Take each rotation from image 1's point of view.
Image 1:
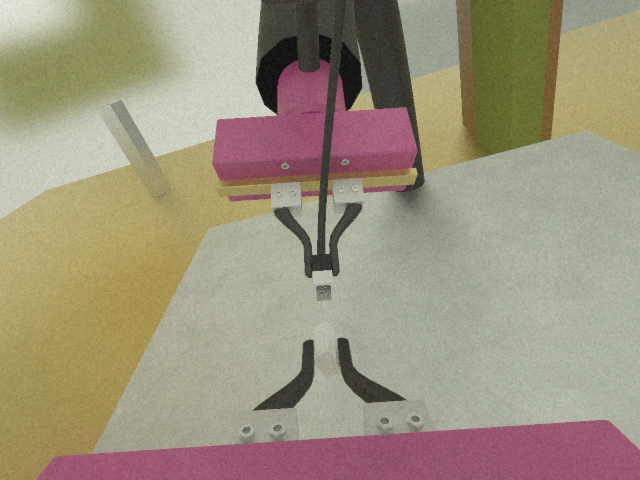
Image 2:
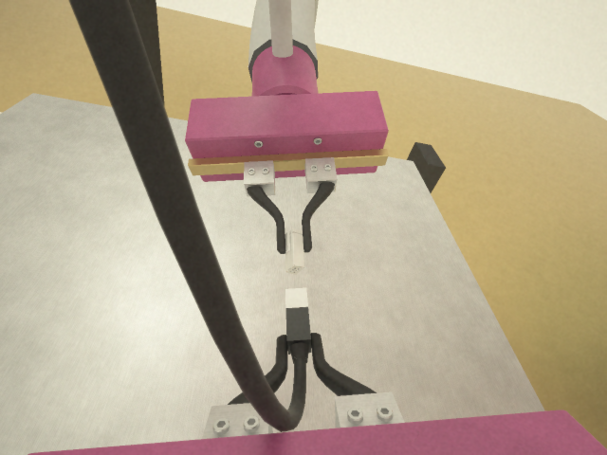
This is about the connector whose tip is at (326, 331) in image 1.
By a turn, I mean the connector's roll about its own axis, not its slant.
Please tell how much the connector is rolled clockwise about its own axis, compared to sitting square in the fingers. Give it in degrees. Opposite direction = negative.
-31
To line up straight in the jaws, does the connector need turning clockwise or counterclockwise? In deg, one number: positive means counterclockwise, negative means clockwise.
-31
